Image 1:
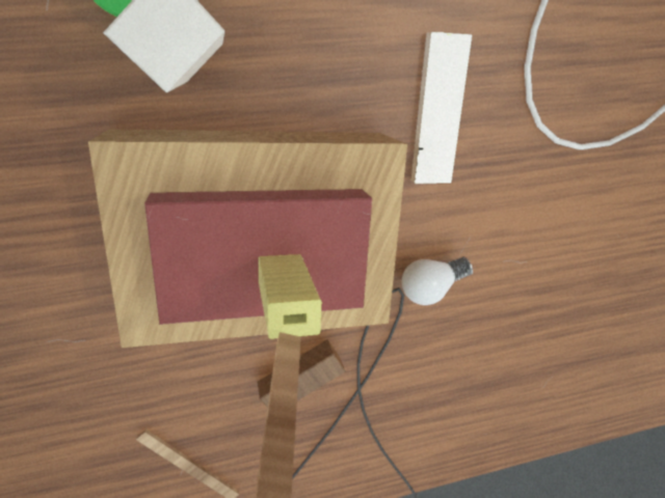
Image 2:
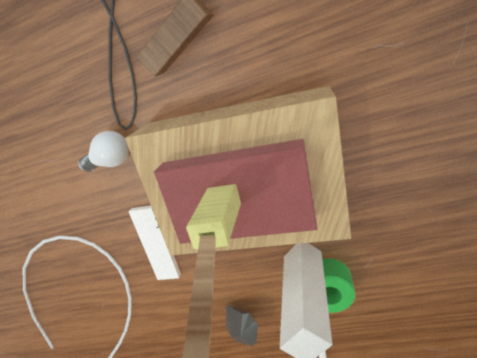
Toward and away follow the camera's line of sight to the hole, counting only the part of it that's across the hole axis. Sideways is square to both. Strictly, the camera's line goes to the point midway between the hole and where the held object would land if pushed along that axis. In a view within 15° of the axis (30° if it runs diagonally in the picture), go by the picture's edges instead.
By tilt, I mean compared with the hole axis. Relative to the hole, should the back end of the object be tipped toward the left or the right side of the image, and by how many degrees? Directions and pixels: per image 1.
Toward the right side, 11 degrees

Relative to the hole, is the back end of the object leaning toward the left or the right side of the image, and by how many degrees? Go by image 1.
Toward the left side, 11 degrees

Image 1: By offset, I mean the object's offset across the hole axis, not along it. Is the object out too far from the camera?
Yes

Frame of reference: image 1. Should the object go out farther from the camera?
No

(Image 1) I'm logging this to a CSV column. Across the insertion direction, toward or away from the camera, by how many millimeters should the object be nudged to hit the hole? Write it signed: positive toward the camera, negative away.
2

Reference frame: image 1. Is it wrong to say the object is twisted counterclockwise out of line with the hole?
Yes

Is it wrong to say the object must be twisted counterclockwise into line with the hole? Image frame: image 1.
No

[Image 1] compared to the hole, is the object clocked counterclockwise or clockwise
clockwise

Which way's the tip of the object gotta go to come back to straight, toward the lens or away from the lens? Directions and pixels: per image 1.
Toward

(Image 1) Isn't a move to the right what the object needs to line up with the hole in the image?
Yes
